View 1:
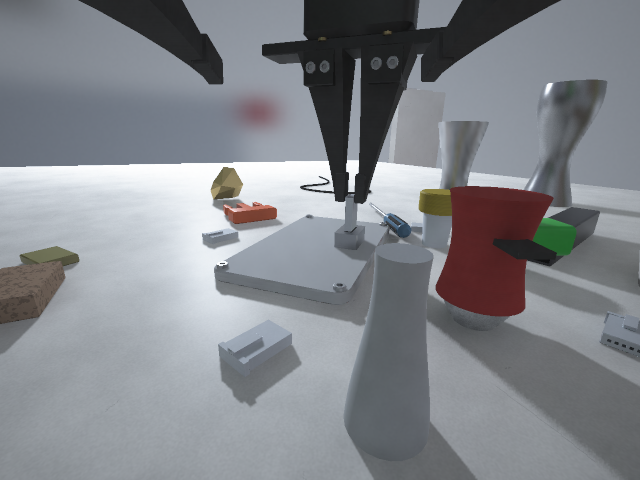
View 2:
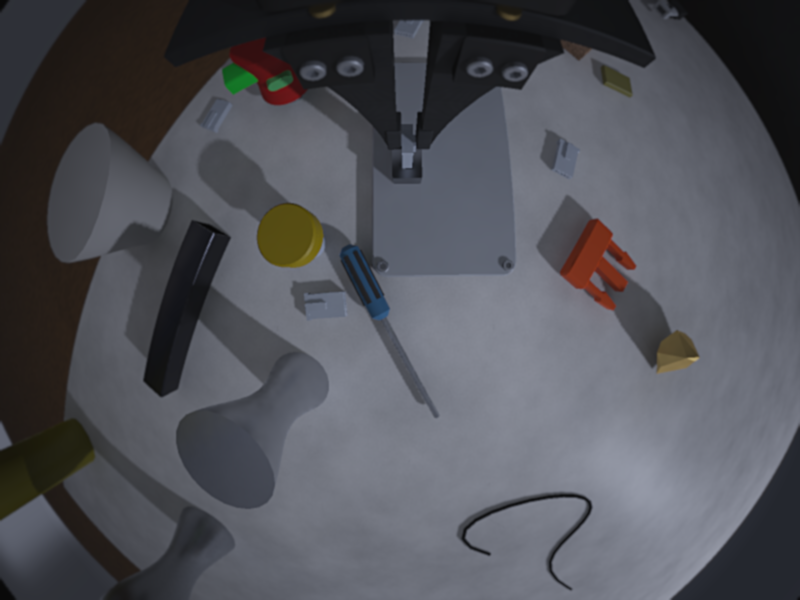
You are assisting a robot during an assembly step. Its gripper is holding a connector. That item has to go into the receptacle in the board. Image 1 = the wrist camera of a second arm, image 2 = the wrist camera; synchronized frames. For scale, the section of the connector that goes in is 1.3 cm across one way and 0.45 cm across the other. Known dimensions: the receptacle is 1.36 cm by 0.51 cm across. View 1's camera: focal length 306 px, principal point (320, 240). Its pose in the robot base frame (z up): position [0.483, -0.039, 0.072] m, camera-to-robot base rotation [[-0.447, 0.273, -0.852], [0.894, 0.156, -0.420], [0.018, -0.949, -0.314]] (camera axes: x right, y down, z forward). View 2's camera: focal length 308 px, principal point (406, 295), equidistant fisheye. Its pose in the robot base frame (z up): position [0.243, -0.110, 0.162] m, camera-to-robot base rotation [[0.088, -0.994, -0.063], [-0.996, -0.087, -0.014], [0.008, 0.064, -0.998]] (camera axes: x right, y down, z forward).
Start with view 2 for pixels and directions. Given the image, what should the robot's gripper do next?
It's lined up and straight, so slide it straight in.
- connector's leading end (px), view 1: (350, 229)
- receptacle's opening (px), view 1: (350, 229)
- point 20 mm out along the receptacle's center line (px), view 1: (352, 198)
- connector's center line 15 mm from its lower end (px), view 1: (351, 206)
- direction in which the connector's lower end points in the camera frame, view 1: [-0.02, 0.95, 0.31]
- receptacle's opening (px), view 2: (407, 156)
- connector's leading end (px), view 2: (407, 156)
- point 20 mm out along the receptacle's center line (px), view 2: (407, 139)
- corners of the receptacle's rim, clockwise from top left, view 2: (401, 144), (411, 144), (412, 169), (402, 169)
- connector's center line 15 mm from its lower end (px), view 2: (407, 144)
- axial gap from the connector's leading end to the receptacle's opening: 0.1 mm
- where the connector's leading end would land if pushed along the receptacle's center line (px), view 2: (407, 156)
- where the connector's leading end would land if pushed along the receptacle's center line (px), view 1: (350, 229)
